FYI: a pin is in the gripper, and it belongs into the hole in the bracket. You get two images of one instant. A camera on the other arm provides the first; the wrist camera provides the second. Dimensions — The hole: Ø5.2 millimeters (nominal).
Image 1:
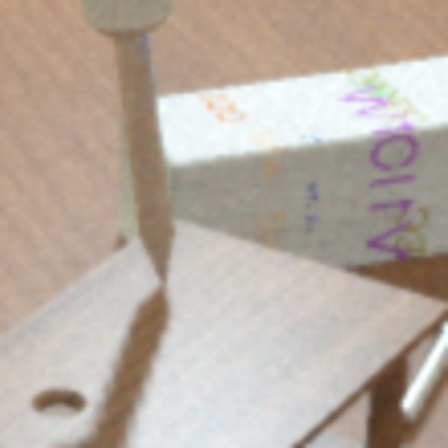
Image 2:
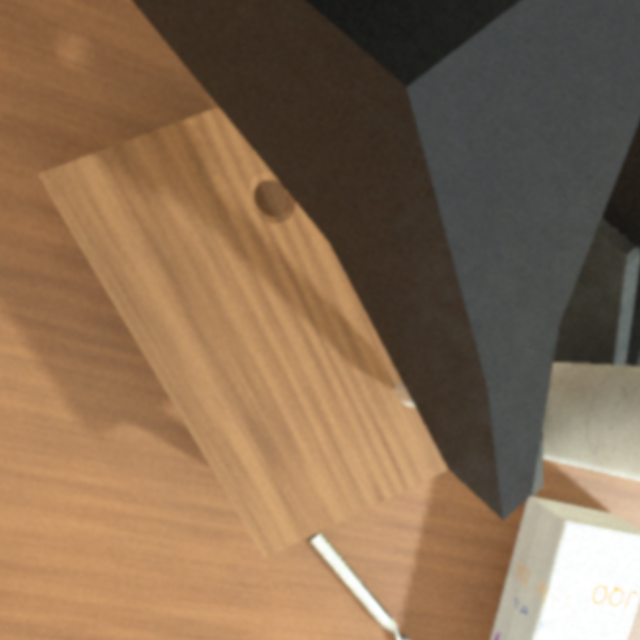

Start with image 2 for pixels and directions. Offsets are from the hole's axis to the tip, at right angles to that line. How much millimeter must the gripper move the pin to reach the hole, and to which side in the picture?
17 mm to the left
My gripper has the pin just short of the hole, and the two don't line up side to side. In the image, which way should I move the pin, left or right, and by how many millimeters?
Left, 17 mm
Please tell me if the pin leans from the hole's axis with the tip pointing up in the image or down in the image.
down
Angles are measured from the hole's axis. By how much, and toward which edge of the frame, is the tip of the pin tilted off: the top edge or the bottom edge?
5° toward the bottom edge
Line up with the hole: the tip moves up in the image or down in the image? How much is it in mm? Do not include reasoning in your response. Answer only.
30 mm up
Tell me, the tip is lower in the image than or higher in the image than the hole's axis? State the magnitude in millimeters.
30 mm lower
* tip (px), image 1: (163, 282)
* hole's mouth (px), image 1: (59, 403)
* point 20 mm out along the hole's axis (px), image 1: (61, 265)
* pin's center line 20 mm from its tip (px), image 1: (146, 149)
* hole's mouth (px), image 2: (272, 198)
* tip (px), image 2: (395, 389)
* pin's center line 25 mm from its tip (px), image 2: (452, 397)
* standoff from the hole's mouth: 0 mm
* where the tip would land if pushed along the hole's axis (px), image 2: (395, 389)
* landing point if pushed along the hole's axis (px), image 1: (163, 284)
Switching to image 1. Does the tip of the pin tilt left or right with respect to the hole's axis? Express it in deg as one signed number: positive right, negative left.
8
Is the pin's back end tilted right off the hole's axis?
no
